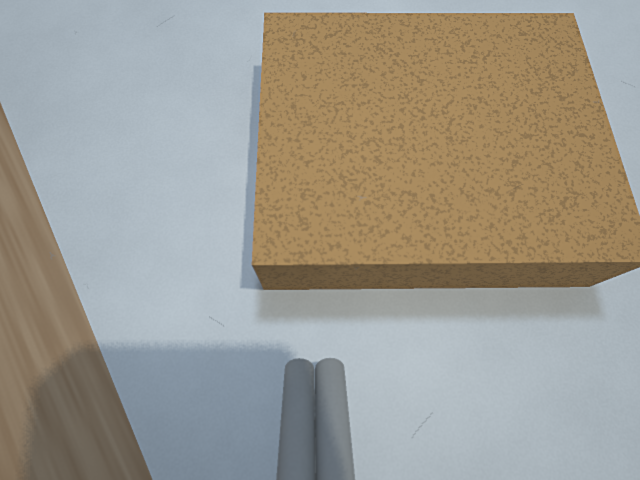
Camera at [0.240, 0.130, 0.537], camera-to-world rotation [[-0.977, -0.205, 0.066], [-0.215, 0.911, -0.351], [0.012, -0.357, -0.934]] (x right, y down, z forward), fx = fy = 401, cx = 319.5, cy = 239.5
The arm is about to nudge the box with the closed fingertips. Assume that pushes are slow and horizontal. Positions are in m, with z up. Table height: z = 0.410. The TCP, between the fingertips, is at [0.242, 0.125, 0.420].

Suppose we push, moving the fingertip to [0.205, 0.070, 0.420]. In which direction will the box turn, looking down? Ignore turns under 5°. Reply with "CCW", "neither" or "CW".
CCW
